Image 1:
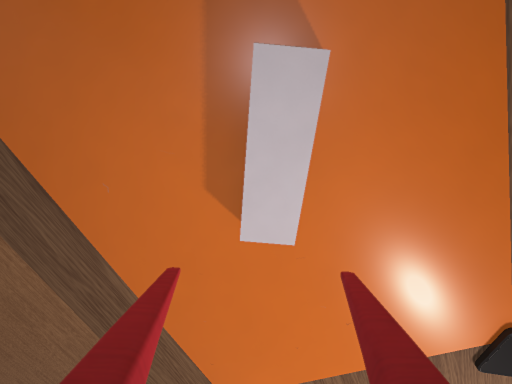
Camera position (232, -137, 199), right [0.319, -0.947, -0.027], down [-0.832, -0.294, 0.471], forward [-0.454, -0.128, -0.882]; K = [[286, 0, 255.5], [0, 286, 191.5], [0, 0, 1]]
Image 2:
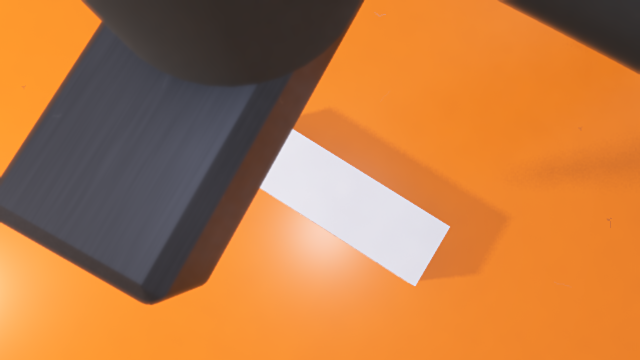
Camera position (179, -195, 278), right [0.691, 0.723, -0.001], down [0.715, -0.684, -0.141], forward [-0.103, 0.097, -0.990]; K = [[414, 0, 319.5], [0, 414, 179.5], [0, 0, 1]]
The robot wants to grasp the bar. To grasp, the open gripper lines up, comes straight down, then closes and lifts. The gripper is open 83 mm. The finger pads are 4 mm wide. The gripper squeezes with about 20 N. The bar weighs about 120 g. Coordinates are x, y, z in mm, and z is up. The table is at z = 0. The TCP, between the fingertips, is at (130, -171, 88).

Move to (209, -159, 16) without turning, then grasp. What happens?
It's held firmly, and lifts cleanly.

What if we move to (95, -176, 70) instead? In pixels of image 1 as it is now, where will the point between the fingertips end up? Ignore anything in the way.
(250, 293)

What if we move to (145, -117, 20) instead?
(194, 165)
